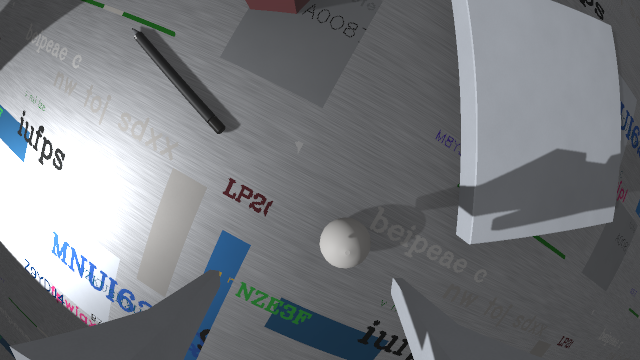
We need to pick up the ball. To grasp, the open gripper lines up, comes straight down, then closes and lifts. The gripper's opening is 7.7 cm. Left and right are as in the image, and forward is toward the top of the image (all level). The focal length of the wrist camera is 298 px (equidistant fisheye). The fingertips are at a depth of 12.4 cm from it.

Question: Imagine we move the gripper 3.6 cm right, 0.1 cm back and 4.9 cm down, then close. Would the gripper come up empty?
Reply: No

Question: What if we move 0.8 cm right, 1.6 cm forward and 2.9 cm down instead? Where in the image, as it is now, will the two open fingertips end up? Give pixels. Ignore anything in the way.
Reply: [247, 225] and [395, 230]

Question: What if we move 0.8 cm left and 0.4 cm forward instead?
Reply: [203, 267] and [376, 277]
